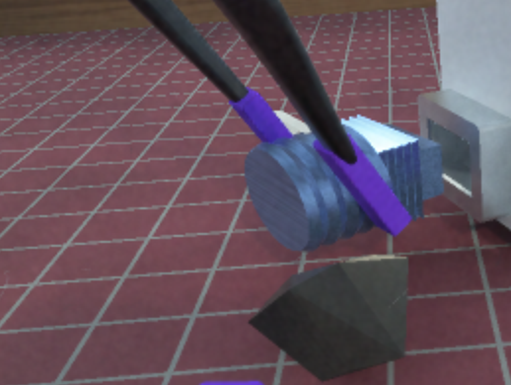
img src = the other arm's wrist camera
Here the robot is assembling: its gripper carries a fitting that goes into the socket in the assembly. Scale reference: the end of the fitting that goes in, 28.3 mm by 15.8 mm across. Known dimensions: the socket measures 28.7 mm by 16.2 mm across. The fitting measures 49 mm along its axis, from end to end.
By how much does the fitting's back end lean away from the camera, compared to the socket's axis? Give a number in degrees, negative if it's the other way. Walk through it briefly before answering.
If it were straight, the fitting would be seen about 69° from end-on
It's seen about 59° from end-on
Its back end leans 69 - 59 = 10° towards the camera, so its leading end points away from the camera
=> -10
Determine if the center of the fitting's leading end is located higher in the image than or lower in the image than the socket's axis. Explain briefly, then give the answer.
Leading end at (417, 156), socket at (448, 156)
Gap along the axis ≈ 9.5 mm
Pushed straight in, it lands at (444, 151)
Its miss has a component of 6.3 px up in the image
Scale that way ≈ 3.17 px/mm
Offset = 6.3 / 3.17 = 2.0 mm
=> Higher
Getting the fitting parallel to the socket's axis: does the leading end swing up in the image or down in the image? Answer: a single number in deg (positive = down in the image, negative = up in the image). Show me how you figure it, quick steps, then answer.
Leading end at (417, 156)
30 mm back along its center line: (334, 182)
If it were straight, that would be at (326, 176)
The difference has a component of 6.8 px down in the image
At about 3.39 px/mm, that's 6.8 / 3.39 = 2.0 mm
Its back end leans asin(2.0 / 30) = 4° that way, so its leading end points up in the image
=> 4
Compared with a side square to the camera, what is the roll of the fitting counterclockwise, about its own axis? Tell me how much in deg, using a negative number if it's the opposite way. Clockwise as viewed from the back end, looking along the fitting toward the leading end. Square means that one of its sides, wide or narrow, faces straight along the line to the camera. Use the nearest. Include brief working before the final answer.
Across its leading end, its midline runs from (415, 134) to (418, 179)
Square to the camera, that would run from (410, 133) to (424, 179)
So it's rolled about 24° clockwise
=> -24
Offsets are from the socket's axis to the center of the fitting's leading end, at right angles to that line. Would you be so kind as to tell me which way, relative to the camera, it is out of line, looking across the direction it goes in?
Away from the camera
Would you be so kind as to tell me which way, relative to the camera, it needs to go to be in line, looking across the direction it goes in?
Toward the camera
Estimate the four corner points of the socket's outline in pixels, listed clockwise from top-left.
(428, 120), (468, 144), (470, 194), (431, 166)
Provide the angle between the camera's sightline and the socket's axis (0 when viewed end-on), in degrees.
67°
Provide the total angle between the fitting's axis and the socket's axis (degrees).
11°
